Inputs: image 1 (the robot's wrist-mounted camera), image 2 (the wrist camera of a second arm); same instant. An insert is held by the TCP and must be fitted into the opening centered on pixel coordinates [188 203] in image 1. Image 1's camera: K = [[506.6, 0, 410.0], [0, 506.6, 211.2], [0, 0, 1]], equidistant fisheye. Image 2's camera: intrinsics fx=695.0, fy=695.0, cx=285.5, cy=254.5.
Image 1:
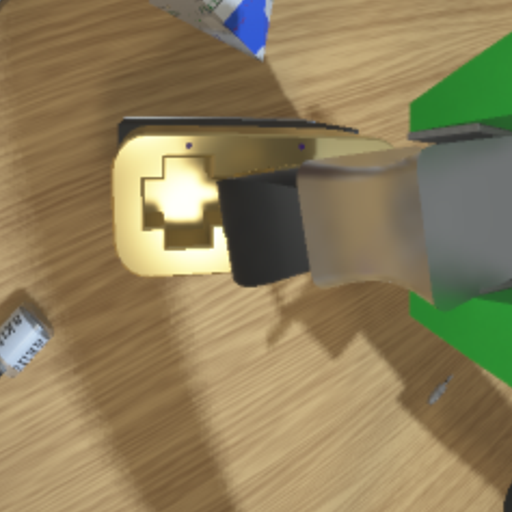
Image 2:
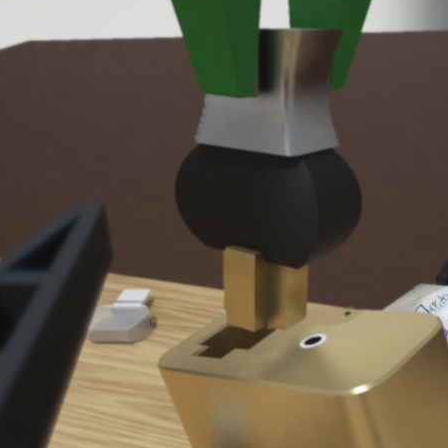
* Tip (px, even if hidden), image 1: (254, 210)
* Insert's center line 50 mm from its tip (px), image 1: (361, 211)
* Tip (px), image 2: (264, 315)
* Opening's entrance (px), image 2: (236, 335)
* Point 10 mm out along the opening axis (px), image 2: (226, 308)
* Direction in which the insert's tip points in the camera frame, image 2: [-0.02, 0.95, 0.32]
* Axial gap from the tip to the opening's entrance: 8.6 mm
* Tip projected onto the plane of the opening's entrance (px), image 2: (273, 339)
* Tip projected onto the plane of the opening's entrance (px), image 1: (249, 205)
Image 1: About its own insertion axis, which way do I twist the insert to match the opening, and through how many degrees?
Clockwise, through 7 degrees.
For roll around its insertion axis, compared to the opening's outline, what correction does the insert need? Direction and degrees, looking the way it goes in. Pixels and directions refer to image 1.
Clockwise 7°
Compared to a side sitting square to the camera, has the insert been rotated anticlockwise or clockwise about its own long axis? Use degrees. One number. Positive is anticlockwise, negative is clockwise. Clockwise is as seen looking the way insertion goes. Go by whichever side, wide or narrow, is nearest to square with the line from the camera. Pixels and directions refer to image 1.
11
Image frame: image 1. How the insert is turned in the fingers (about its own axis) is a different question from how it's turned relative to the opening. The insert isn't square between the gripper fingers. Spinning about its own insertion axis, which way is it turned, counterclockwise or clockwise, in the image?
counterclockwise
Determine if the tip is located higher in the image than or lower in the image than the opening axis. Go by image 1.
Lower
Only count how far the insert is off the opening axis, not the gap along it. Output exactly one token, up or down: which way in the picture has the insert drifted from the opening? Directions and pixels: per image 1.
down
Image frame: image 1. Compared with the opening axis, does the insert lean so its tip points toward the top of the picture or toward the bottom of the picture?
Down
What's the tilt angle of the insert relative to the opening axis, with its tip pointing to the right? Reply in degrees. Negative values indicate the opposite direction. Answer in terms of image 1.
-17
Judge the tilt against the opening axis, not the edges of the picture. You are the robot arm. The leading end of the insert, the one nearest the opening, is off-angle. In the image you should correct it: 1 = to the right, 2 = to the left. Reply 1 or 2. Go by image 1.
1
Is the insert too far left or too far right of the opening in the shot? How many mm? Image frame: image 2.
Right, 10.7 mm
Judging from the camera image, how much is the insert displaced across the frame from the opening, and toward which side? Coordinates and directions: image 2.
10.7 mm toward the right
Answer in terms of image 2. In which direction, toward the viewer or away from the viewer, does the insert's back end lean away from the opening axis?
Toward
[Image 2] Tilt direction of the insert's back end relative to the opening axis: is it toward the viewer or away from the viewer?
Toward
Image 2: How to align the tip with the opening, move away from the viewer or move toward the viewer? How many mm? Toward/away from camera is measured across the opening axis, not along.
Away, 16.3 mm
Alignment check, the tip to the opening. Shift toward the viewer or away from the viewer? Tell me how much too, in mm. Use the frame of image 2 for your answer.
Away, 16.3 mm
